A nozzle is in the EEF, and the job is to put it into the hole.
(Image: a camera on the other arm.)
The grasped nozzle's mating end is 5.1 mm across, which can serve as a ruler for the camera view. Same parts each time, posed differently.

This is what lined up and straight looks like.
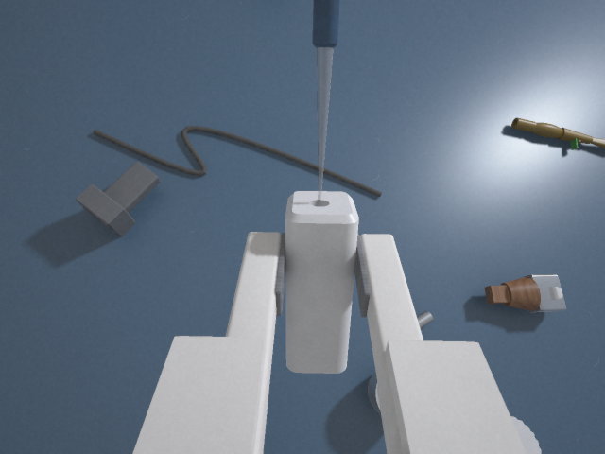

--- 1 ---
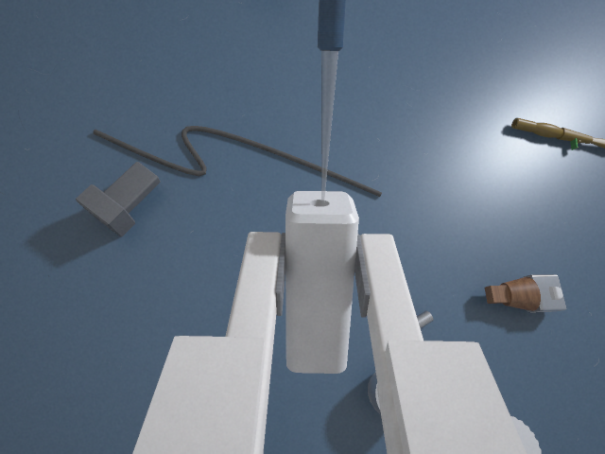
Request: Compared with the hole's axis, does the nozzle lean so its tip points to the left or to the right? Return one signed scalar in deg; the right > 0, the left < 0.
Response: 0
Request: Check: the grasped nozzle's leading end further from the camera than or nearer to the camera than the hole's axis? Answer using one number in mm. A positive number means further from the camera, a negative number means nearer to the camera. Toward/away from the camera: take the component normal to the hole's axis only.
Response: -1

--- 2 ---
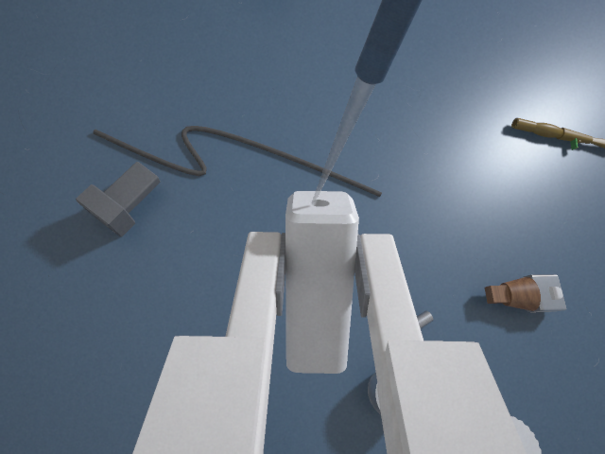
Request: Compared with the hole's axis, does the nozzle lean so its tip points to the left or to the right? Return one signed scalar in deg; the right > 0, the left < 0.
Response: -15
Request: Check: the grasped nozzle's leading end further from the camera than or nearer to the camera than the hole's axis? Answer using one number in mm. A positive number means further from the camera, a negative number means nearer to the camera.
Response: -3

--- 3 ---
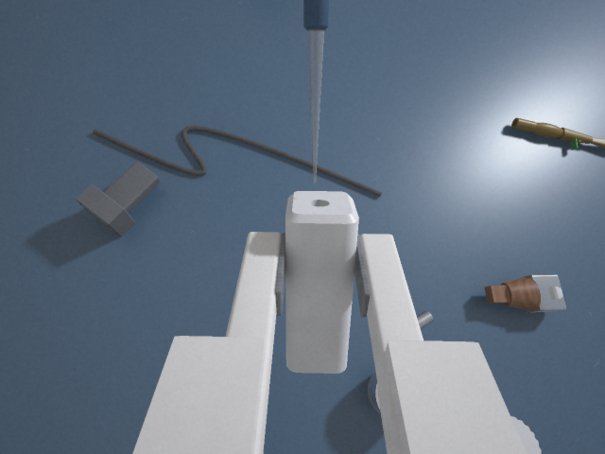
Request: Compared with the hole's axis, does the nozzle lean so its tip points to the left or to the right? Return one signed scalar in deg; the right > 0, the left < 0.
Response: 1
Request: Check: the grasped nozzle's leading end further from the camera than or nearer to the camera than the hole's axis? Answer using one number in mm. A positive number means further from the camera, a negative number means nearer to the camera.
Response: 5

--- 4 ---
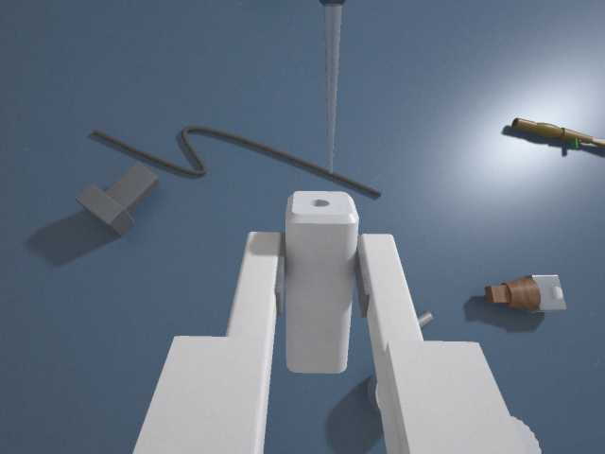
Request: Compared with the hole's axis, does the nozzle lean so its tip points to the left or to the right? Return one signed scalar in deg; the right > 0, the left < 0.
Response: 2
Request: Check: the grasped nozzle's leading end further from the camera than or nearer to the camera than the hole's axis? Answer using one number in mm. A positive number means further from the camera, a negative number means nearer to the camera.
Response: -3

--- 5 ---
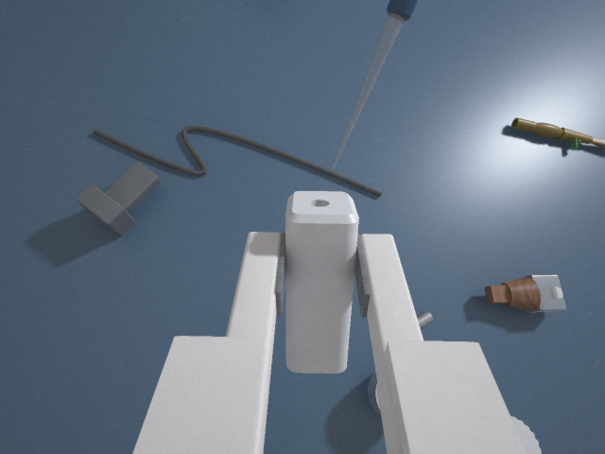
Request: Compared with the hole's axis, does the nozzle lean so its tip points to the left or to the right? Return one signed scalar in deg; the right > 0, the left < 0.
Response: -20
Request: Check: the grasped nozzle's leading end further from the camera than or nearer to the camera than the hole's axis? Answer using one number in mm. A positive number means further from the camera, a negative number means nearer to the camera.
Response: -1

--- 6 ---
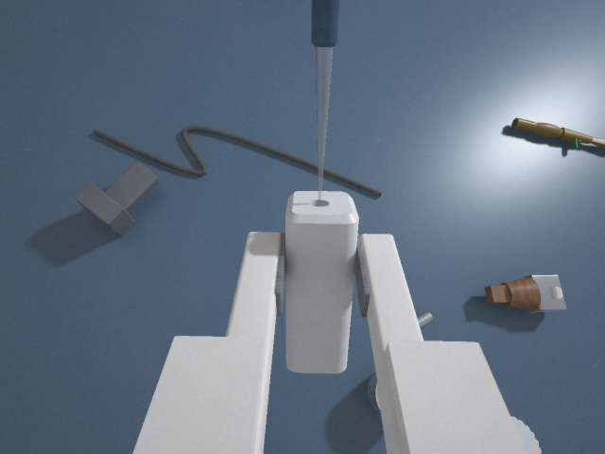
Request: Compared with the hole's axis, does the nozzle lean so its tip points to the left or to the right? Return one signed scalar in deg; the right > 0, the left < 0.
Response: 0
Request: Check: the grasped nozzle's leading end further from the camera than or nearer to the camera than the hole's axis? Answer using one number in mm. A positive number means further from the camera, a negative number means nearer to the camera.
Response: 0

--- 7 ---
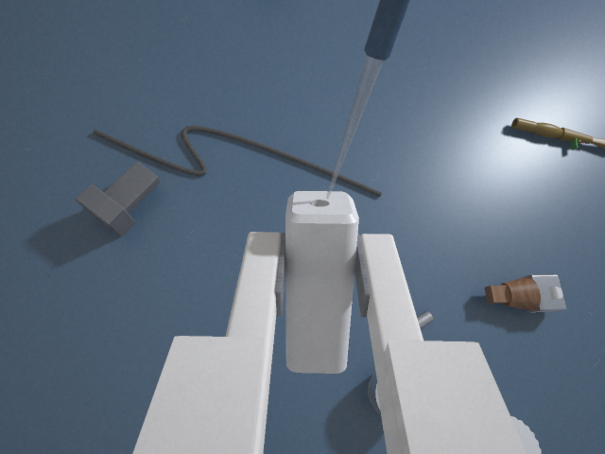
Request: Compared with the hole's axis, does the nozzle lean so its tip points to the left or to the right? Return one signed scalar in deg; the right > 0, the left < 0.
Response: -14
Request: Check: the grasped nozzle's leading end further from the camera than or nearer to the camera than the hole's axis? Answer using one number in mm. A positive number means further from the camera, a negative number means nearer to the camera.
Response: 3
